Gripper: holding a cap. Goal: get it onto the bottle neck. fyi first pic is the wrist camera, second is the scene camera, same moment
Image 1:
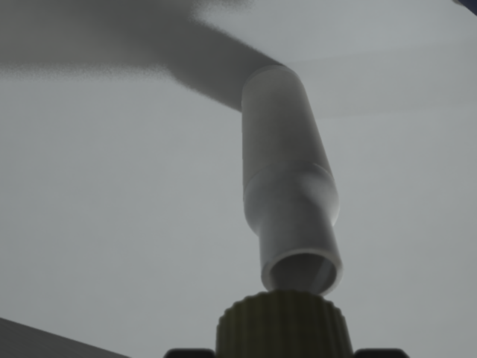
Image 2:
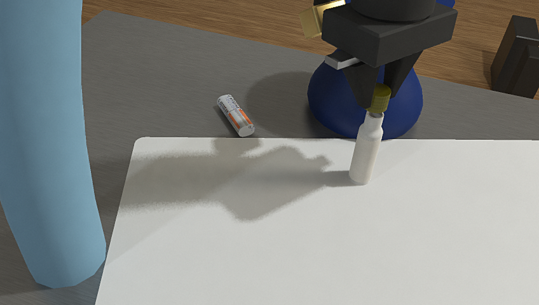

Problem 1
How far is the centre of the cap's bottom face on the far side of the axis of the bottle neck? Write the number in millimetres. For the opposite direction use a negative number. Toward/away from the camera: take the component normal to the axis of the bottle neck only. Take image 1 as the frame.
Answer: 0.1
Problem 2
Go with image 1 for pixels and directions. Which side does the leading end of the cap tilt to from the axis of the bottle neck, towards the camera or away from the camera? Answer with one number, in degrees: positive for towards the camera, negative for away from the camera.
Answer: 0.0
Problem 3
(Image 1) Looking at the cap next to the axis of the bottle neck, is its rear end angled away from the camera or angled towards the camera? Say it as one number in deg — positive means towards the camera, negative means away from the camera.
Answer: 0.0
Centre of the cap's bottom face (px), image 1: (280, 330)
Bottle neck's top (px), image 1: (302, 276)
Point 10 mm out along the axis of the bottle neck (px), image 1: (310, 325)
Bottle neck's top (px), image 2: (375, 113)
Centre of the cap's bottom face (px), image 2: (374, 105)
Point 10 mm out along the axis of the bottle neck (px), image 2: (377, 103)
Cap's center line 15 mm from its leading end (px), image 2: (378, 90)
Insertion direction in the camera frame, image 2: [-0.06, 0.74, 0.67]
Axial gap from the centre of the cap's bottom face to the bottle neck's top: 10.3 mm
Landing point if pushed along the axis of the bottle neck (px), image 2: (371, 115)
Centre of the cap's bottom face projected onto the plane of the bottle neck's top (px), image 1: (276, 279)
